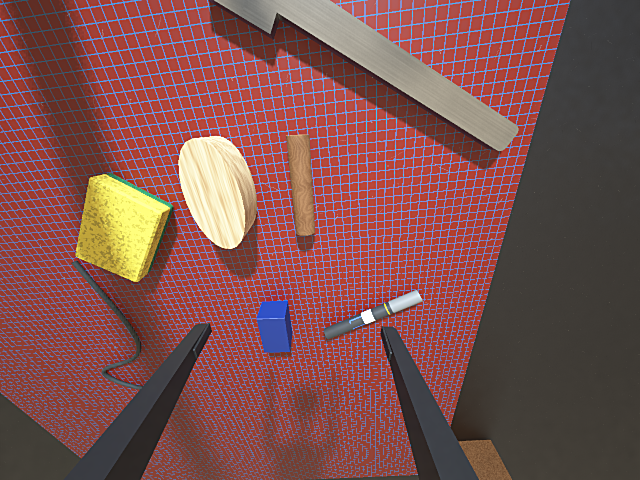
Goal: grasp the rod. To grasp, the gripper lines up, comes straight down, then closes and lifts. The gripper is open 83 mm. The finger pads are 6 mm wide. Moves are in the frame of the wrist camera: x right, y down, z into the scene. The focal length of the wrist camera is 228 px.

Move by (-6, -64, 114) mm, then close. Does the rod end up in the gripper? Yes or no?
No
